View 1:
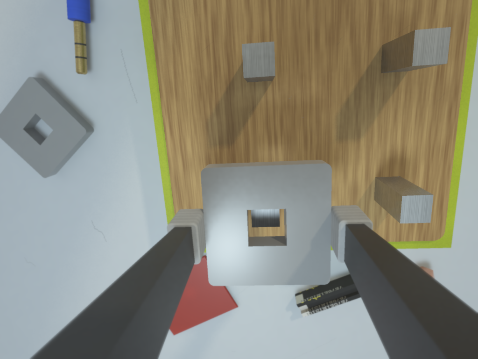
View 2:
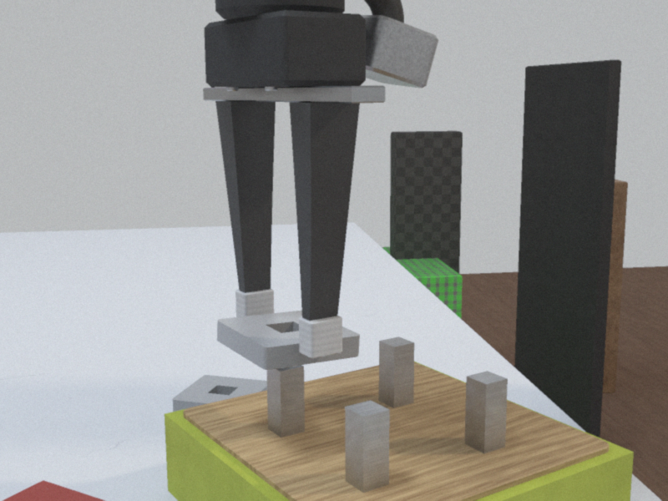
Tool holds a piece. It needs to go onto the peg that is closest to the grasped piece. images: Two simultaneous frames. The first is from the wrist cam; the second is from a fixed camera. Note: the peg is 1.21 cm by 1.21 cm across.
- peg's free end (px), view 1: [265, 214]
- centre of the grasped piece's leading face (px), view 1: [266, 219]
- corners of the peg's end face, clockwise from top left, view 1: [250, 201], [279, 200], [279, 226], [251, 227]
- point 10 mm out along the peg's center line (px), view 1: [265, 223]
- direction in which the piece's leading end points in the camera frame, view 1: [0.06, -0.20, 0.98]
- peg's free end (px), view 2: [285, 365]
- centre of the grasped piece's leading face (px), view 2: [286, 348]
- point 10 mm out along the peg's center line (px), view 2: [284, 343]
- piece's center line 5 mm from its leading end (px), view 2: [287, 337]
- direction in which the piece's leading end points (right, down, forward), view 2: [-0.05, 0.98, 0.18]
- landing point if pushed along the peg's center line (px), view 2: [286, 365]
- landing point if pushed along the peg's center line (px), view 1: [266, 212]

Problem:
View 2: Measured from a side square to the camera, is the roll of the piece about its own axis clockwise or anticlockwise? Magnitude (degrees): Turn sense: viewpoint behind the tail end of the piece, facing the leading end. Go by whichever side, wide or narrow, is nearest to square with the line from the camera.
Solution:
30° anticlockwise

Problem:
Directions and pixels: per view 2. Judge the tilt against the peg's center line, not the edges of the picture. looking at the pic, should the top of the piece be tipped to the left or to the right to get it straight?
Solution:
left

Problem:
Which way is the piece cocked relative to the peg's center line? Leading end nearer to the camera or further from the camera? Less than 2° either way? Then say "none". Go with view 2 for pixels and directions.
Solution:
none

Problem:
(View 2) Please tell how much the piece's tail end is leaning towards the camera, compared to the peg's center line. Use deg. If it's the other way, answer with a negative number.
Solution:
-1

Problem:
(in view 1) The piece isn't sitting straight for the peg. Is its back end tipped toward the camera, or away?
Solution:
Toward

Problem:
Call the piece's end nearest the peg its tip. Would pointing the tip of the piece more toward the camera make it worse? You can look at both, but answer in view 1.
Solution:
No
